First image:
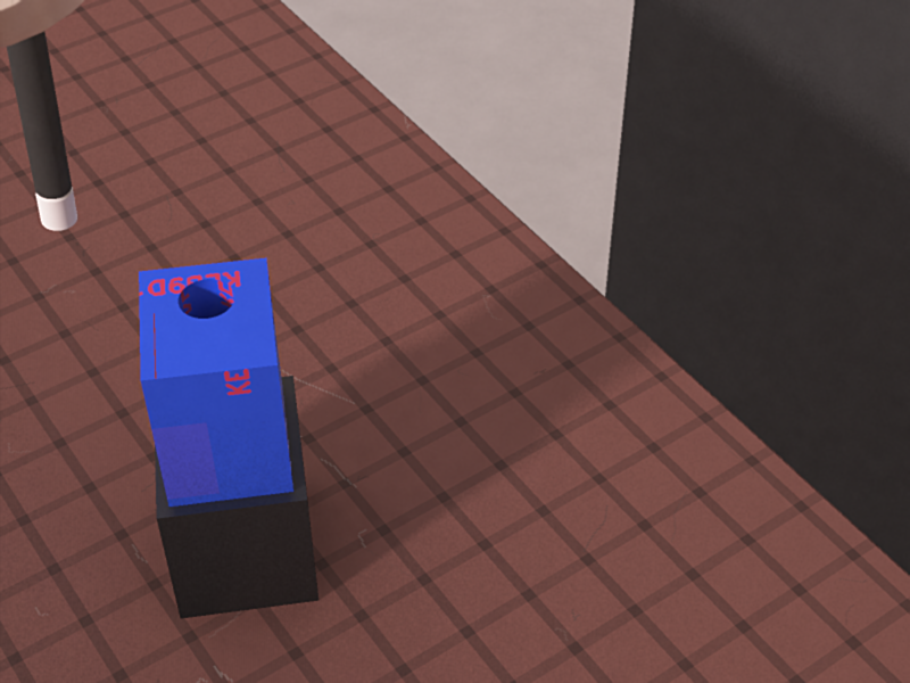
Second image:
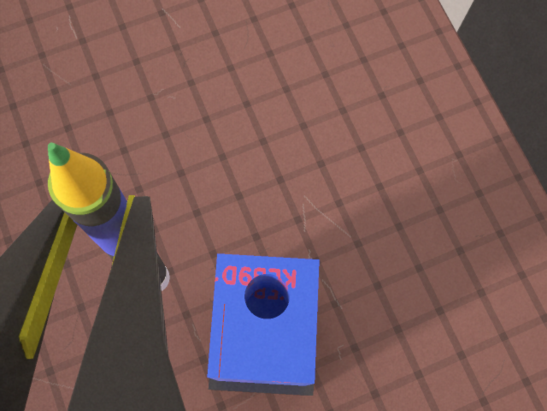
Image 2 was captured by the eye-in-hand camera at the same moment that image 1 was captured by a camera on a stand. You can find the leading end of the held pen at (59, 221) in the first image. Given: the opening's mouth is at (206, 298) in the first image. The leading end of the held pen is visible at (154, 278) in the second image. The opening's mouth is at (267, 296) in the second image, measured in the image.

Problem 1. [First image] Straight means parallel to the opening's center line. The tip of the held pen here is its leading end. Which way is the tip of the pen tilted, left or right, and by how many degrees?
Left, 2.7 degrees
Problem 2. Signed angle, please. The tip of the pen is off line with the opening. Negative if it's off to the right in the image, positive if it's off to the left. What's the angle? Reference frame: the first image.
2.7°
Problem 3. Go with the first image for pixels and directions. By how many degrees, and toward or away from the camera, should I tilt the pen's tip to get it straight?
1.9 degrees, toward the camera.
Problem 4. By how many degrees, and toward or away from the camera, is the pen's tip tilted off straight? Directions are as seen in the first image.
1.9 degrees, away from the camera.
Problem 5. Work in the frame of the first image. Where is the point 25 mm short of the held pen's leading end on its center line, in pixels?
(46, 148)
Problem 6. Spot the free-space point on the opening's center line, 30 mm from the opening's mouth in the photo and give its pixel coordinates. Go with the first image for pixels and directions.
(193, 220)
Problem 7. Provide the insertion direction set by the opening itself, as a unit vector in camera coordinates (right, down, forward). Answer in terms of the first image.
[0.00, 0.69, 0.72]
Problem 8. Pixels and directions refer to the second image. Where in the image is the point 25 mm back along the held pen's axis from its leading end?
(144, 265)
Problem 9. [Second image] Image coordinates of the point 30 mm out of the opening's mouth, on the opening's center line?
(267, 282)
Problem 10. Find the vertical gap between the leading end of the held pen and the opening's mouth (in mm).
35.9
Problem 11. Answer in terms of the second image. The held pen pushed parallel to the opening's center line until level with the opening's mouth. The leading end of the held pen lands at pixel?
(170, 295)
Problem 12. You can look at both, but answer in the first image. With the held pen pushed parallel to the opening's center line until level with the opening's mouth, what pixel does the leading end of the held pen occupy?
(84, 316)
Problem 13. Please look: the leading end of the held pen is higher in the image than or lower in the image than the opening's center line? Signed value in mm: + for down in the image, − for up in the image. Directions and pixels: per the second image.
-0.2
